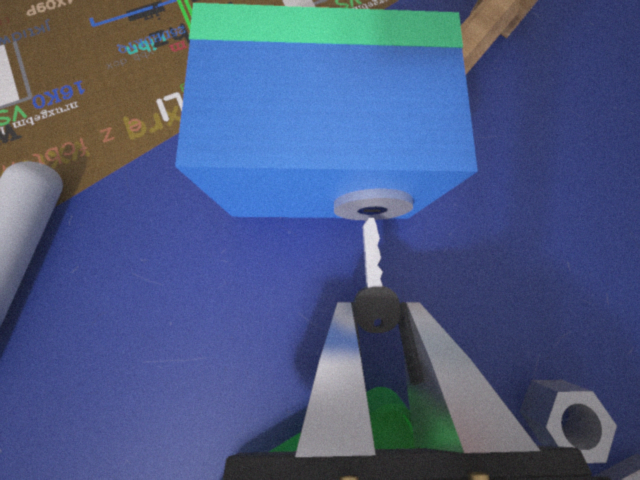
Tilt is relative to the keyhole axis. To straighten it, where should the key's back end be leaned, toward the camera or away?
It should be leaned toward the camera.

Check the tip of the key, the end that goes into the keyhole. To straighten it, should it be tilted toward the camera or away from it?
Away from it

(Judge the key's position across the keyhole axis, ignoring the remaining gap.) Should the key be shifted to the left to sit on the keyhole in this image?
No

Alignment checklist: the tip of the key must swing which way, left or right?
right

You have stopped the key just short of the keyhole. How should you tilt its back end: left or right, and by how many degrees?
Left, 2°

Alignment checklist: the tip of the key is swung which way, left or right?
left
